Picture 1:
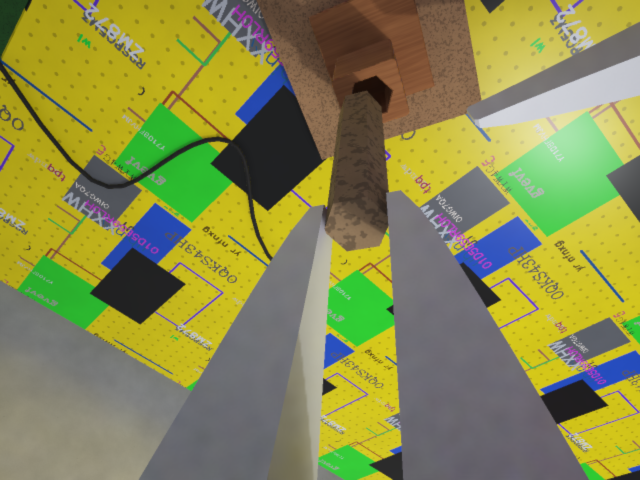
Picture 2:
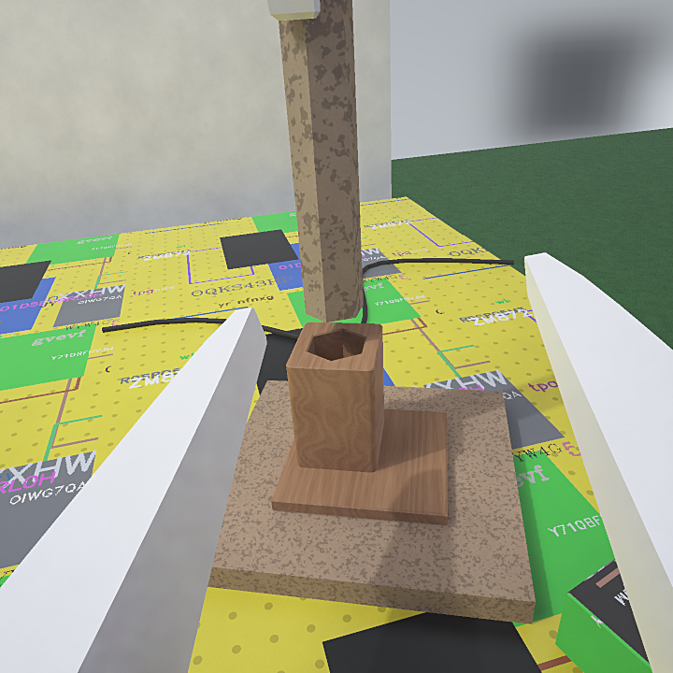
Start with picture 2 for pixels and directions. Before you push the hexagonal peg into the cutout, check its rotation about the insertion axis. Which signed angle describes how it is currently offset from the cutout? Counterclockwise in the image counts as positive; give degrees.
-6.0°

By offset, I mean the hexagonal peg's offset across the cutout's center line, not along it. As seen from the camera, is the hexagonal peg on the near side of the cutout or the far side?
far
